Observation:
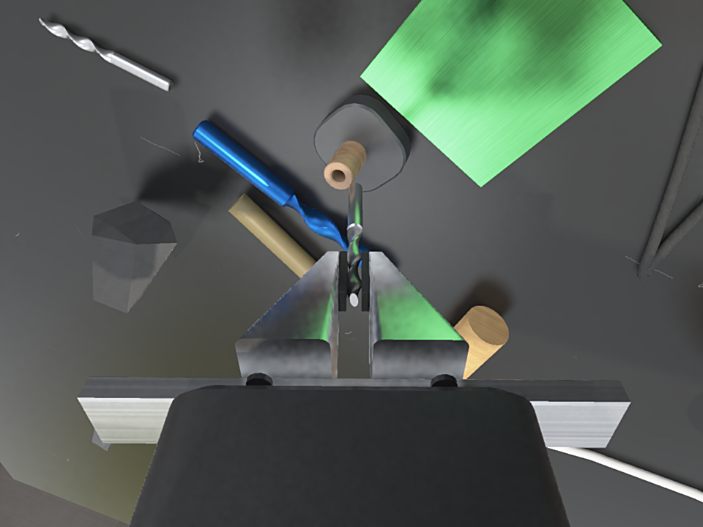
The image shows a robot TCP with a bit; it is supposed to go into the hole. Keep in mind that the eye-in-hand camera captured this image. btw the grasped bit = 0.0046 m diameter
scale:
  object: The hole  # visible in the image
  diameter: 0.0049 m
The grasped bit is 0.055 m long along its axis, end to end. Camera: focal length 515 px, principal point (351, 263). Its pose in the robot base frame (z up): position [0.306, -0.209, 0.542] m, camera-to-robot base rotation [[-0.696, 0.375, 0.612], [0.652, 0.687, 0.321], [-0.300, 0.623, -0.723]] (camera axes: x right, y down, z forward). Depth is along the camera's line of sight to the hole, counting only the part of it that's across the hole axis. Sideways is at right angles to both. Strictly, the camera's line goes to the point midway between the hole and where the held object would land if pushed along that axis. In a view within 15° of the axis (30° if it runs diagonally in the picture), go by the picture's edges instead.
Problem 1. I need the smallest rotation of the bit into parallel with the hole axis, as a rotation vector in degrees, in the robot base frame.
[10, 13, 0]

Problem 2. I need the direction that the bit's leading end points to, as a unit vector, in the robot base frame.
[0.23, -0.17, -0.96]
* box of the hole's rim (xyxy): [331, 170, 344, 183]
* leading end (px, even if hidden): (355, 188)
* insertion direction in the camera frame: [0.30, -0.62, 0.72]
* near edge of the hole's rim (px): (341, 171)

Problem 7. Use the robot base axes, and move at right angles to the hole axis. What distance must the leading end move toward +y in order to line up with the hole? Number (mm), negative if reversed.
-6
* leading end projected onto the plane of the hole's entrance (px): (356, 187)
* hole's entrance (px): (338, 176)

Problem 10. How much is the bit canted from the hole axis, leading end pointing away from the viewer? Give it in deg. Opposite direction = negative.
9

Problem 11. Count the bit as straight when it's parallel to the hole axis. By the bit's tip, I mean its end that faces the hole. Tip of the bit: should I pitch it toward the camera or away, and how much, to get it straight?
Toward, 9°

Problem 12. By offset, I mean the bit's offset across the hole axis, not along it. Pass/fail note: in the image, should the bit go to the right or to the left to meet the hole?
To the left
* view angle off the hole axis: 36°
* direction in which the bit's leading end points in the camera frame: [0.01, -0.63, 0.78]
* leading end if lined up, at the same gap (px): (337, 177)
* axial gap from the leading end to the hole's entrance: 1 mm
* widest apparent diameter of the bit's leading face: 11 px
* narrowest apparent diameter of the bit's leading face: 9 px
